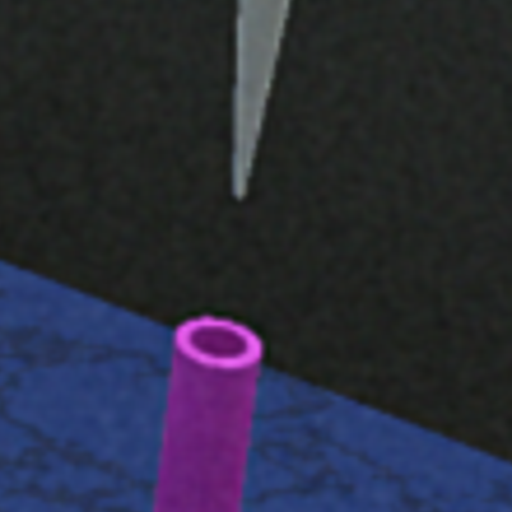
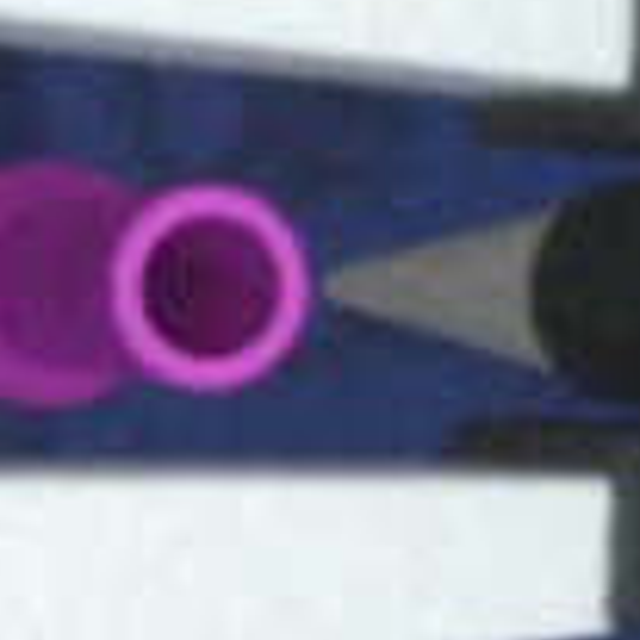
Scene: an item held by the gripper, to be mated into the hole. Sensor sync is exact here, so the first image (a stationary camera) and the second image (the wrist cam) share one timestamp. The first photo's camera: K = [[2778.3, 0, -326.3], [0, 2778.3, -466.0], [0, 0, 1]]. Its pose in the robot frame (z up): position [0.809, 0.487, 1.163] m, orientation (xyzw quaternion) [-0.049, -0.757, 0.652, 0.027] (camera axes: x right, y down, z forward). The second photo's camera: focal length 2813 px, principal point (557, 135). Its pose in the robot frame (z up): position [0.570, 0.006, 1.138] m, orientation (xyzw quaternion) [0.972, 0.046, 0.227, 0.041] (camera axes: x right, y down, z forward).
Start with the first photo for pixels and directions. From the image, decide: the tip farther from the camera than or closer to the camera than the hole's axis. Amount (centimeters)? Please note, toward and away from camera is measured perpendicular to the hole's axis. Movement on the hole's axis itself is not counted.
Closer, 0.03 cm
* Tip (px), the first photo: (238, 194)
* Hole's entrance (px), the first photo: (218, 341)
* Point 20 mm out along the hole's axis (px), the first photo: (229, 253)
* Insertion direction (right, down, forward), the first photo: [-0.06, 0.96, 0.28]
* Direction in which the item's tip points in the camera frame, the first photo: [-0.06, 0.96, 0.28]
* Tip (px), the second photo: (338, 285)
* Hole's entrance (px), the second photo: (211, 287)
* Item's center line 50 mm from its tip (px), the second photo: (618, 292)
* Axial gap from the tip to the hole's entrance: 3.33 cm
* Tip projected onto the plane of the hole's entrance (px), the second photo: (211, 283)
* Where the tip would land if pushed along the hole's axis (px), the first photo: (218, 342)
